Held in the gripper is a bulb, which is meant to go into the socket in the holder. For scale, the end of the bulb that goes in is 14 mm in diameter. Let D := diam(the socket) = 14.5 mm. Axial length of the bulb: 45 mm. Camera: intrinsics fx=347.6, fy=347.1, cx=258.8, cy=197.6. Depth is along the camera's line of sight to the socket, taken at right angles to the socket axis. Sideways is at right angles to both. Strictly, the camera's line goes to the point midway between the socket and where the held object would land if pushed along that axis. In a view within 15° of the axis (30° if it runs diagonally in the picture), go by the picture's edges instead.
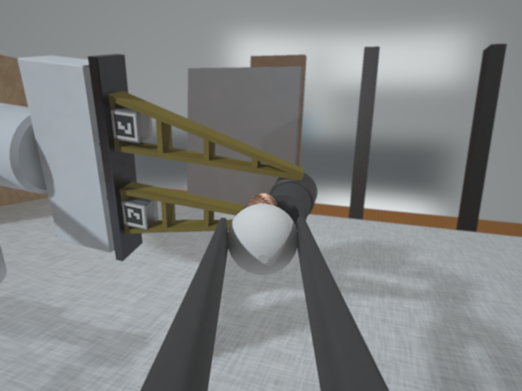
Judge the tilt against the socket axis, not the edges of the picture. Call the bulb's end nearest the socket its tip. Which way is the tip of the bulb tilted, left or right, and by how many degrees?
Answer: Left, 14 degrees
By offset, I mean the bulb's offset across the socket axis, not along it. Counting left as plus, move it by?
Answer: -11.7 mm
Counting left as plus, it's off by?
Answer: 11.7 mm
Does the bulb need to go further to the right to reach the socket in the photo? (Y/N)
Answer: Y
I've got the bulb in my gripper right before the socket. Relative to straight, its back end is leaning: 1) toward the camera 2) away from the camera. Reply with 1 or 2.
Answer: 1
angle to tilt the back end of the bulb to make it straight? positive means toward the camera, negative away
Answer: -7°
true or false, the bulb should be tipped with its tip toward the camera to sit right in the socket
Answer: true
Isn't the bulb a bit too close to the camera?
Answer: Yes
